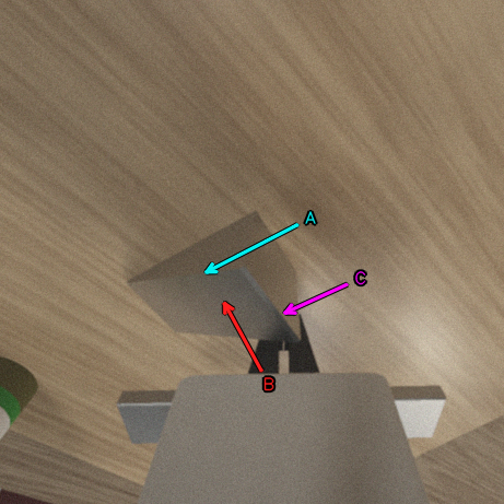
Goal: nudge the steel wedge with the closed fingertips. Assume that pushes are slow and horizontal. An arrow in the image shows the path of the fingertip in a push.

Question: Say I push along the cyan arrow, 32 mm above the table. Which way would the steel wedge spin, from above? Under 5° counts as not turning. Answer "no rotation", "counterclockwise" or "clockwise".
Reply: counterclockwise

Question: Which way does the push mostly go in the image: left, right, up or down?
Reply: left
